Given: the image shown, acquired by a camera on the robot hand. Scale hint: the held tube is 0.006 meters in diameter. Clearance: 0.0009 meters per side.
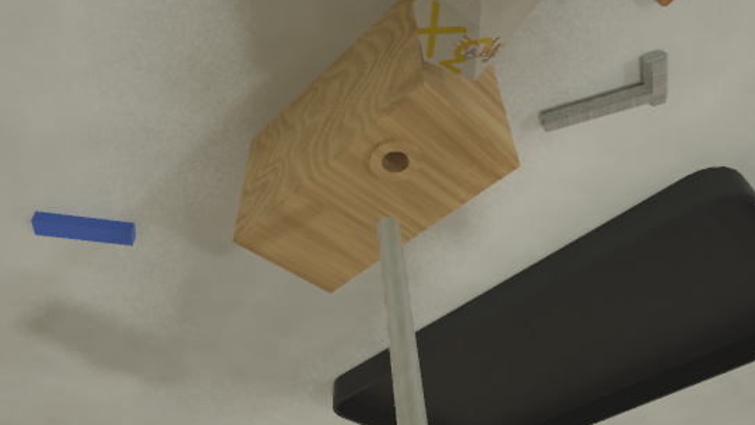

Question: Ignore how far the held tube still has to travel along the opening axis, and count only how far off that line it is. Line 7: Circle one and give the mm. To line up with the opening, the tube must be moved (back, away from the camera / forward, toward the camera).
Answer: Forward, toward the camera, 5.3 mm
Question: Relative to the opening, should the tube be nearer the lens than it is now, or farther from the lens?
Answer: Nearer
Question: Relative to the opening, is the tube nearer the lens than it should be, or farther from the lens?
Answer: Farther
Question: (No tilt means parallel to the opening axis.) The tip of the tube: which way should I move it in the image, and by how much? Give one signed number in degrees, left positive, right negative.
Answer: -3.0°
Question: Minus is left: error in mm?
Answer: -2.8 mm
